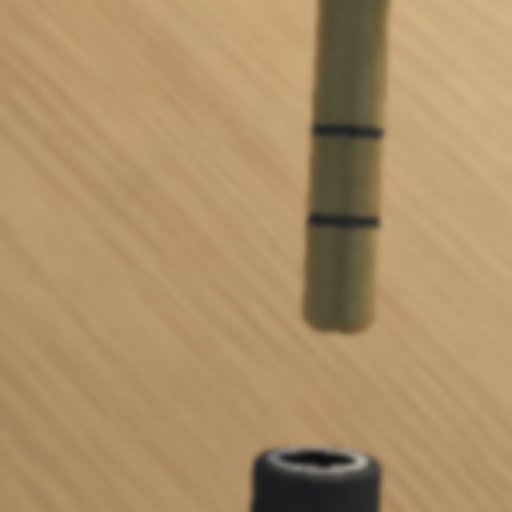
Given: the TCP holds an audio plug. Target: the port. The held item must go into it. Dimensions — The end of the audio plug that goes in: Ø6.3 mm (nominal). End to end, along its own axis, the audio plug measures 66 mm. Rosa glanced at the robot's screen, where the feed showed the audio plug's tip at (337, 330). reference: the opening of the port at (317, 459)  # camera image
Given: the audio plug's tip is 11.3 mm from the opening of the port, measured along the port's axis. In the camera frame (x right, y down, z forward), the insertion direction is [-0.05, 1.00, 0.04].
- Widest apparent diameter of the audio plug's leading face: 51 px
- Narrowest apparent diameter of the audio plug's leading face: 6 px
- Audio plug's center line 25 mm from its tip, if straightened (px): (352, 38)
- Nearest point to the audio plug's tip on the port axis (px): (324, 330)
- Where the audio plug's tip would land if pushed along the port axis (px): (331, 460)
